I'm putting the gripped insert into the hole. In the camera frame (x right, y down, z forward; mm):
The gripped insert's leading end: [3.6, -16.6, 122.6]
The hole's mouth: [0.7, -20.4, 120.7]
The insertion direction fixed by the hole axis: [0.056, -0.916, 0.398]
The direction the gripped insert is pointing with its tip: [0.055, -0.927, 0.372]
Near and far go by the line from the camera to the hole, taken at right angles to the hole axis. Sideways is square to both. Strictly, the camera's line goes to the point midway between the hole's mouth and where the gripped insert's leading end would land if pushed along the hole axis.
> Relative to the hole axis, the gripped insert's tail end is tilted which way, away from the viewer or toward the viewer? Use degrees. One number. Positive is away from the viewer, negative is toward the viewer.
2
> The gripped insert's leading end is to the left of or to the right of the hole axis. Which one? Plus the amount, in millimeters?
3.1 mm right
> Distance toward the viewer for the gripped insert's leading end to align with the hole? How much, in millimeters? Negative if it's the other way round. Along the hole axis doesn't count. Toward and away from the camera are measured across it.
3.2
